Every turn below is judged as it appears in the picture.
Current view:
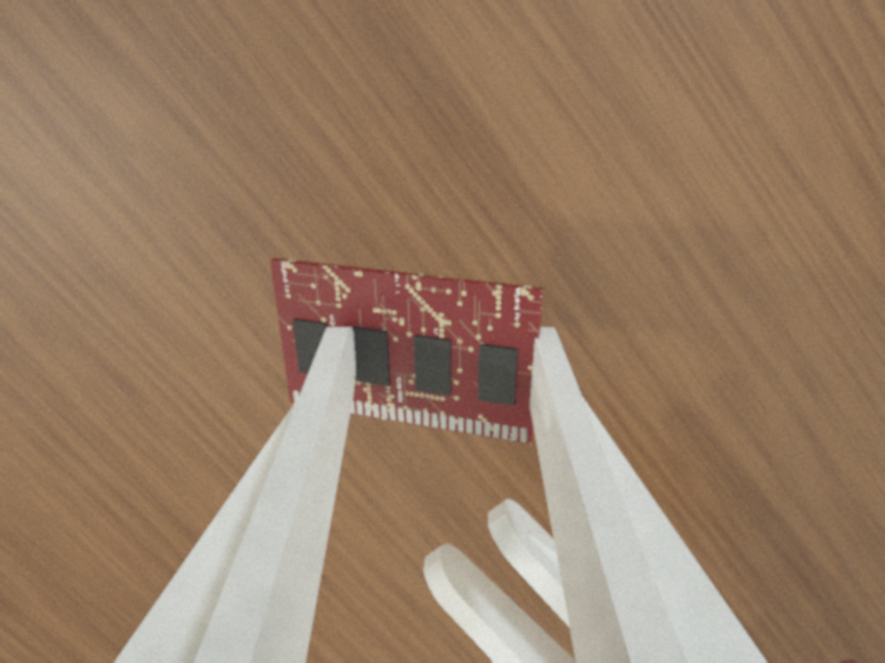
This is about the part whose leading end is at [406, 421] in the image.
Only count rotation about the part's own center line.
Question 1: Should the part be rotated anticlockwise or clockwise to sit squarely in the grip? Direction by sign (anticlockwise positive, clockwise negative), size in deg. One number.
17
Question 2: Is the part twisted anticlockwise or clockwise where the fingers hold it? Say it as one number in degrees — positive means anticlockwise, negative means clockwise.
-17
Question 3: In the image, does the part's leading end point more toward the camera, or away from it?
away
